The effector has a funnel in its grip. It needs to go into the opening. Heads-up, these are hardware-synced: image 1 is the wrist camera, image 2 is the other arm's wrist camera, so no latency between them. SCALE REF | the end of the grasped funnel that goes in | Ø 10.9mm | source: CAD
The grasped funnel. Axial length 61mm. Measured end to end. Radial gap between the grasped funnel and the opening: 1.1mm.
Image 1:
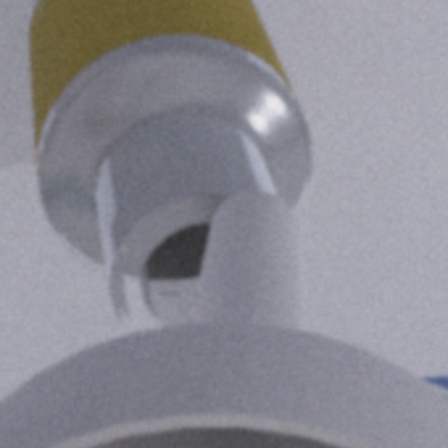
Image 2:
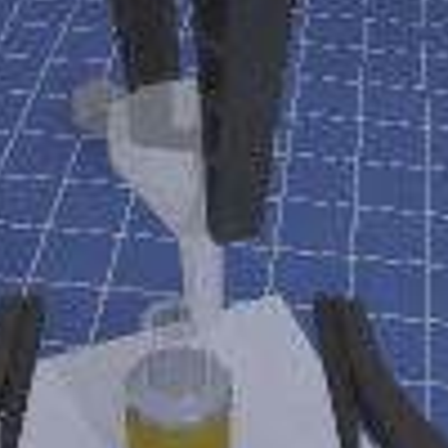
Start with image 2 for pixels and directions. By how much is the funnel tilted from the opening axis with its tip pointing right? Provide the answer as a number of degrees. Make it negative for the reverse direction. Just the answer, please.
+3
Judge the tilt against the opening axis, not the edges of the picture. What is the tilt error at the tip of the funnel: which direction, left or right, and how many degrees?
Right, 3°
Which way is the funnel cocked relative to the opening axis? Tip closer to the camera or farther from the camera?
Closer
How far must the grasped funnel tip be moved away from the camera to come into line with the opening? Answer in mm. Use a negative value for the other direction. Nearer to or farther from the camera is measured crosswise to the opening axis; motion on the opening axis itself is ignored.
+2
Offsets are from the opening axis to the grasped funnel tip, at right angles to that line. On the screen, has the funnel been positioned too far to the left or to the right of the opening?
It has been positioned too far to the right.
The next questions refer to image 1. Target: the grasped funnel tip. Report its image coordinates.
(256, 230)
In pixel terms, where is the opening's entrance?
(205, 280)
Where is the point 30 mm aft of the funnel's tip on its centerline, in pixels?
(243, 405)
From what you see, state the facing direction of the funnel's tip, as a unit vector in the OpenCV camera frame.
[0.00, -0.41, 0.91]
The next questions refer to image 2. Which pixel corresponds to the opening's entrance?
(175, 323)
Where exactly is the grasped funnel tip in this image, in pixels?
(205, 319)
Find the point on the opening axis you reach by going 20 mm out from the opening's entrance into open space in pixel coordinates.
(174, 270)
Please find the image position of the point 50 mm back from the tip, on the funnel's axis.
(194, 153)
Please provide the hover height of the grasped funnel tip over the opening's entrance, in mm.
3 mm
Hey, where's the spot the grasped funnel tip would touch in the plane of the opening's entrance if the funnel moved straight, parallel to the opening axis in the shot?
(205, 328)
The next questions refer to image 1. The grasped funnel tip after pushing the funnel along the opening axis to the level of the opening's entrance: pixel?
(251, 215)
